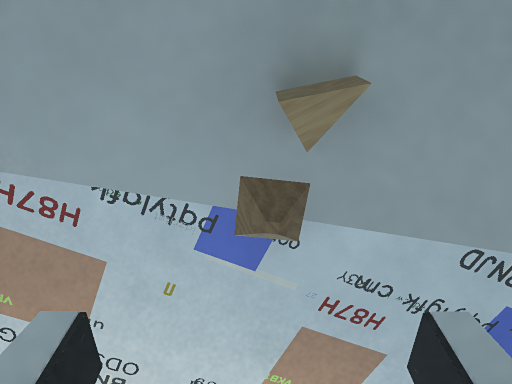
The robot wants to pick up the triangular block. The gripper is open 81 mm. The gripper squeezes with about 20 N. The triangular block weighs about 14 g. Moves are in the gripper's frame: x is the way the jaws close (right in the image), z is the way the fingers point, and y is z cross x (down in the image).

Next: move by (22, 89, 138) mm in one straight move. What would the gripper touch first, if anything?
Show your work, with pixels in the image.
Path of the gripper's tip: (254, 340) to (284, 268)
Height above the table: 151 mm to 13 mm
Nothing is in the way.
Answer: Nothing
